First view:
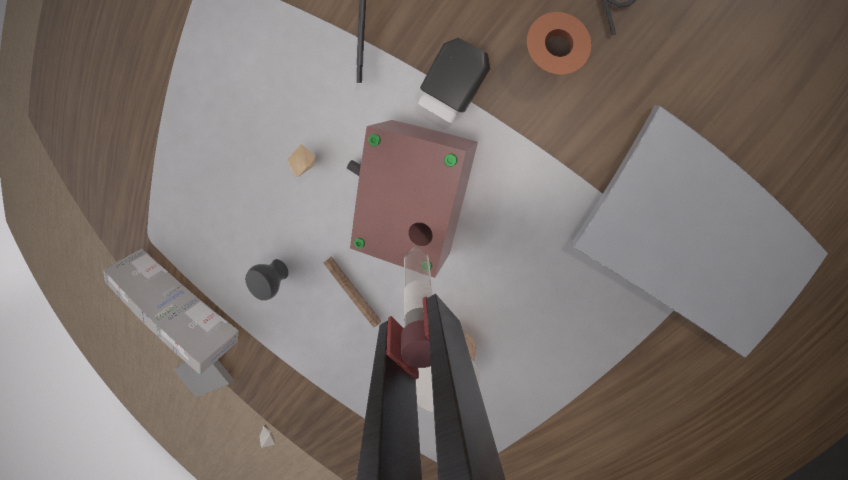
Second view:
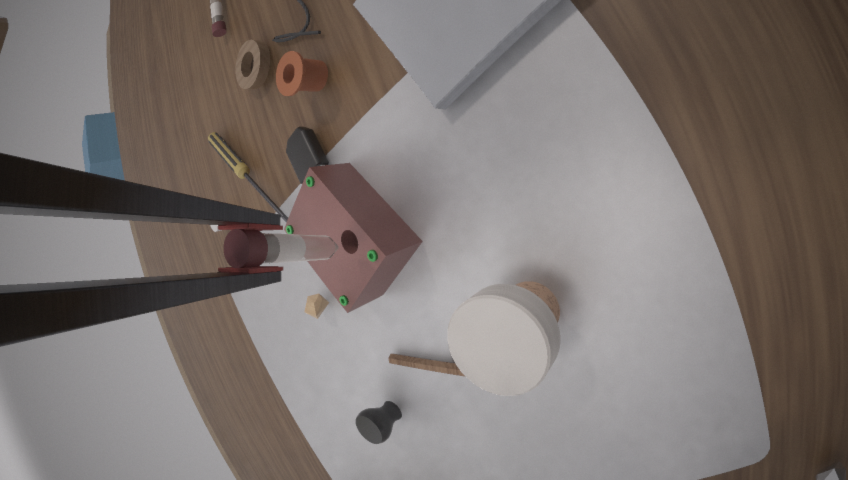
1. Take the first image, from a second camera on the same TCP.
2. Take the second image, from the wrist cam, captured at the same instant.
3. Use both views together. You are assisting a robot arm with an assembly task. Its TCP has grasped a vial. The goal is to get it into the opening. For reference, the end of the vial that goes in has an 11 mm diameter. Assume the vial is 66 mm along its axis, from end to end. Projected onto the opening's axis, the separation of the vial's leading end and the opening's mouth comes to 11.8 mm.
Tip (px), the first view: [415, 249]
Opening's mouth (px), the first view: [420, 234]
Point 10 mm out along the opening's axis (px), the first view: [413, 242]
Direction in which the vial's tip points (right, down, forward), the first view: [-0.05, -0.50, 0.87]
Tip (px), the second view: [336, 247]
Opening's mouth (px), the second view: [349, 241]
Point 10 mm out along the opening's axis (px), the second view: [334, 246]
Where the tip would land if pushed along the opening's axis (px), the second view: [353, 241]
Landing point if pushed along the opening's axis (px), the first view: [423, 239]
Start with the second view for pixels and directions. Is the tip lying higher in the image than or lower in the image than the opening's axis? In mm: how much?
Lower, 0.6 mm
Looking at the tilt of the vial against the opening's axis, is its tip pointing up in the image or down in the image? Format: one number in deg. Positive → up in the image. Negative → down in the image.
-9
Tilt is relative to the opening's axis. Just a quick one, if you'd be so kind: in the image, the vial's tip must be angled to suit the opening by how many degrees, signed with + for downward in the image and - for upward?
-9°
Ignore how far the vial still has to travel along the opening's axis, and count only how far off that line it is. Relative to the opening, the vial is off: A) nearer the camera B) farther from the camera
A
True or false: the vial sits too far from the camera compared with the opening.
False
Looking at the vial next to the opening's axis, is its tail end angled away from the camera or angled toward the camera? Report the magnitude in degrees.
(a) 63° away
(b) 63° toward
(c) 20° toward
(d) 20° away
c
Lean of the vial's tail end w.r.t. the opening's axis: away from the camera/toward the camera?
Toward
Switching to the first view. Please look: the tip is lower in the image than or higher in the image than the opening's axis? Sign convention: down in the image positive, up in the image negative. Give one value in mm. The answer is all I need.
2.4
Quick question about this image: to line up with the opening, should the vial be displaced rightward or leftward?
It should be displaced leftward.
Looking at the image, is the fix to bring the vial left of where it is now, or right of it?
The fix is to bring it left.
